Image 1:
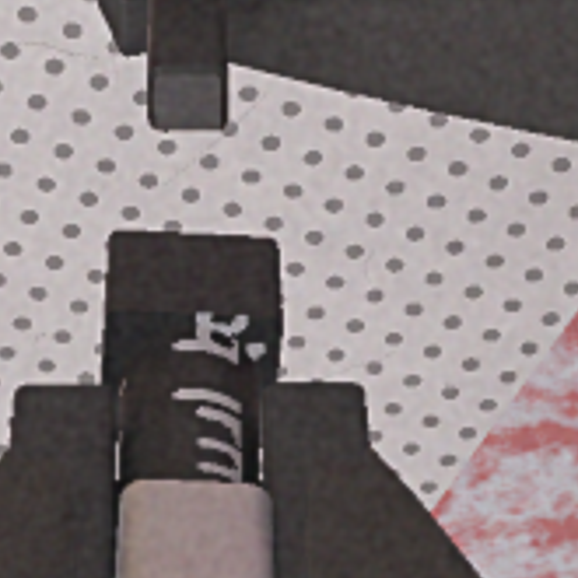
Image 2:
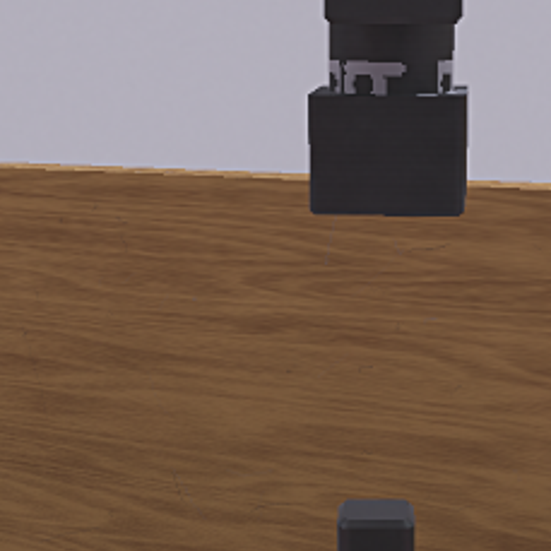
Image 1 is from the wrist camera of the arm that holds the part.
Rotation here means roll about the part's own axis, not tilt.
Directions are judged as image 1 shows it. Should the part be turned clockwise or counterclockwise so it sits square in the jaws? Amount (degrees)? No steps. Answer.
counterclockwise, 4°
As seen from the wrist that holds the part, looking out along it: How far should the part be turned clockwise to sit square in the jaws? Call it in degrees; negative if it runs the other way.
-4
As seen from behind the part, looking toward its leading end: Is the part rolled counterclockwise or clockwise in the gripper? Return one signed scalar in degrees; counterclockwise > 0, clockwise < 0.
-4
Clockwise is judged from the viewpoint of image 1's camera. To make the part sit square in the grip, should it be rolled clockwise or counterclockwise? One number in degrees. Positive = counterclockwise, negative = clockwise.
+4
